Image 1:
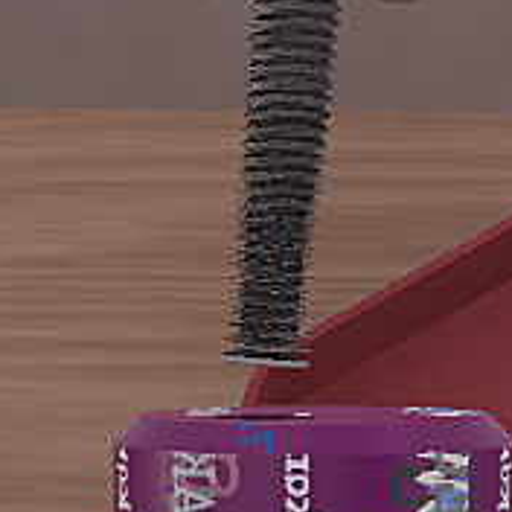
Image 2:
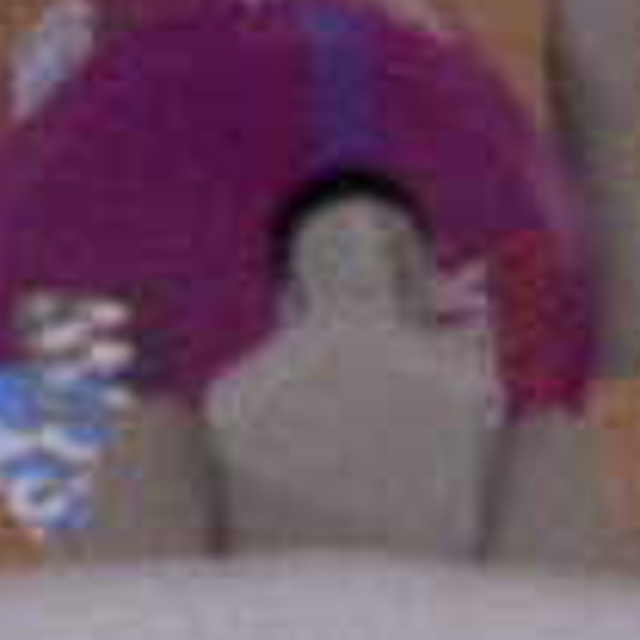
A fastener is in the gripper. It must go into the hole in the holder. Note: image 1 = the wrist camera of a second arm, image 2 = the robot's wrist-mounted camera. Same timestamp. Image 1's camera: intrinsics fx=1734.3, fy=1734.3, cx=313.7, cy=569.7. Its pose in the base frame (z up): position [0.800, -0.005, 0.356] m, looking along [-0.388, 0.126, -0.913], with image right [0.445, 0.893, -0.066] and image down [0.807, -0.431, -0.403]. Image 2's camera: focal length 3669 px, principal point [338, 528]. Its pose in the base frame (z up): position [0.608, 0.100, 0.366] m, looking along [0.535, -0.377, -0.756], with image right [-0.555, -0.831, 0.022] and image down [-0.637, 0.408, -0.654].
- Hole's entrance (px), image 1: [265, 417]
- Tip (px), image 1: [264, 365]
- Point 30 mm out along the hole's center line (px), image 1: [263, 70]
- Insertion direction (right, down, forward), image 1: [0.00, 0.99, 0.14]
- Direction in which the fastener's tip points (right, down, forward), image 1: [-0.10, 0.98, 0.15]
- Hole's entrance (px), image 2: [348, 245]
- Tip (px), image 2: [358, 270]
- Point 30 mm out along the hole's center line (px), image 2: [403, 386]
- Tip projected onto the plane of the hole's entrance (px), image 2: [350, 251]
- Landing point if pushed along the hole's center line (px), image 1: [264, 416]
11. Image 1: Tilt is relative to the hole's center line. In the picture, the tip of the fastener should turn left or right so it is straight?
right
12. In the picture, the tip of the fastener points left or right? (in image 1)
left
